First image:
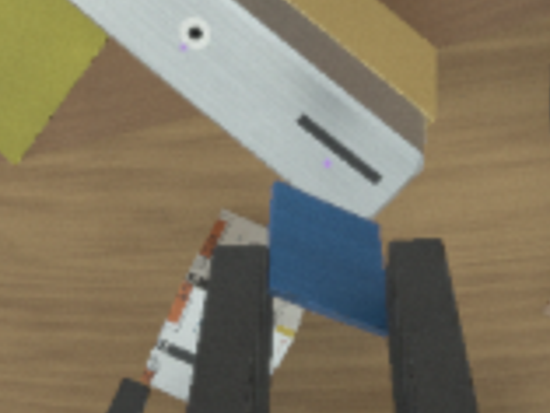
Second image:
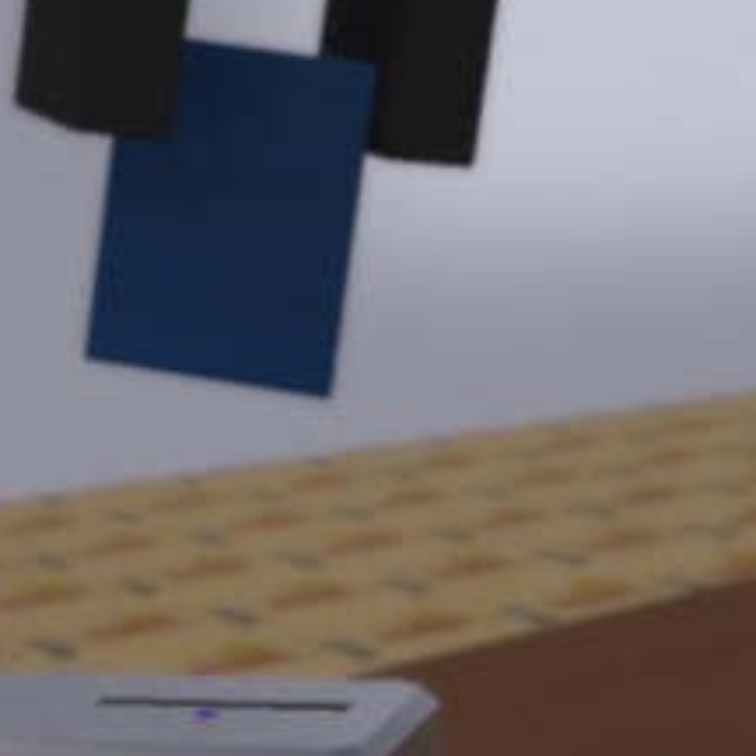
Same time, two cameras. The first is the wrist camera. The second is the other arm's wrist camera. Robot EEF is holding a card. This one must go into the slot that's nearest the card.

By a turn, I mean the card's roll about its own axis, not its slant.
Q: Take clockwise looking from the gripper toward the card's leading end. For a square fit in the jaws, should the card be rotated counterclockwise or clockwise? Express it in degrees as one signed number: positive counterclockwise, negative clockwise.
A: 31
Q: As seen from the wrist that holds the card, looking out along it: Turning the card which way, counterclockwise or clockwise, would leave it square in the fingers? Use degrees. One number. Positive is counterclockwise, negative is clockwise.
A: 31
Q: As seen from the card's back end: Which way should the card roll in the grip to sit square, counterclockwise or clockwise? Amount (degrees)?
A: Counterclockwise, 31 degrees
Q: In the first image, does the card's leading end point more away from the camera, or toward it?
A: Away
